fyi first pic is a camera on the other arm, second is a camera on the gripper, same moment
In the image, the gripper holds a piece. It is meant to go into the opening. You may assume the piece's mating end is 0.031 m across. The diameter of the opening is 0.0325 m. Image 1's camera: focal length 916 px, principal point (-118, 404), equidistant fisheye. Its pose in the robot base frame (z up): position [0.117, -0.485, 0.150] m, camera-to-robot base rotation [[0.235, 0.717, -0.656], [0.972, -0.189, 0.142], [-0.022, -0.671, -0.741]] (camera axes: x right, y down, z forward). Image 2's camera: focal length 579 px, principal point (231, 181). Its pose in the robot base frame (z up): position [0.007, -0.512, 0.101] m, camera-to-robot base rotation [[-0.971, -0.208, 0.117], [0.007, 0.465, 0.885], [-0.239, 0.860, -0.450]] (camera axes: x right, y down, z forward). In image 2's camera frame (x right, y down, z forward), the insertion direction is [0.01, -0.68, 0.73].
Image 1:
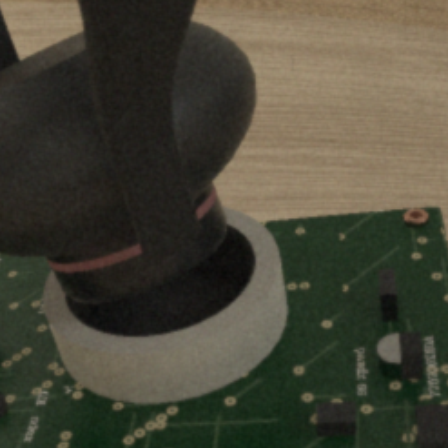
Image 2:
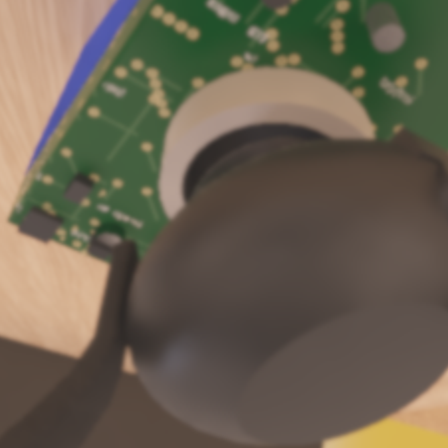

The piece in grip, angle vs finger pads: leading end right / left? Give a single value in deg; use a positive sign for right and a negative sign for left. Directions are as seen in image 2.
-16.2
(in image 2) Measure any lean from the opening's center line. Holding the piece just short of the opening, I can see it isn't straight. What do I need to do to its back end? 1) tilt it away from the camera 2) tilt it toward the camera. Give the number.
1
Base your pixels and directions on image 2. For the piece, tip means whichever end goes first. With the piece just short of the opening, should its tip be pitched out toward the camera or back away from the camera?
Out toward the camera
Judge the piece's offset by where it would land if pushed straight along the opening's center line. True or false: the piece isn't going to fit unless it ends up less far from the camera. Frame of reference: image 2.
False
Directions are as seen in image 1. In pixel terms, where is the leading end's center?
(146, 257)
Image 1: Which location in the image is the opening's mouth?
(158, 271)
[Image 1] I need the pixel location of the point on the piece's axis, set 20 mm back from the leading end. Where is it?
(97, 152)
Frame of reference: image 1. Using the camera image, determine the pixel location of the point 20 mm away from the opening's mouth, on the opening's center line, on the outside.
(131, 173)
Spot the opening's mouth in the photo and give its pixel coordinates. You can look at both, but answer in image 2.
(270, 193)
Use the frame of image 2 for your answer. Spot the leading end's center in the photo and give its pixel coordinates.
(266, 202)
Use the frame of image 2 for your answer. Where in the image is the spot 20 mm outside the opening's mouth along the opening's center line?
(275, 276)
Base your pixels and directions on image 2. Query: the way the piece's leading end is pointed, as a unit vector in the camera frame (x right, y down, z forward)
[-0.27, -0.62, 0.74]
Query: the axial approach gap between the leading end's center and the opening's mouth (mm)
4.5
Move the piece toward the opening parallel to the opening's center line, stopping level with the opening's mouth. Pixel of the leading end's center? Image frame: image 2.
(265, 185)
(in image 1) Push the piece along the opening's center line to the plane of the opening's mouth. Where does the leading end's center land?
(152, 279)
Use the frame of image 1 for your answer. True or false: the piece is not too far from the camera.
True
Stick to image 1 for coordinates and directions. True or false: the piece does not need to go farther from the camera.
False
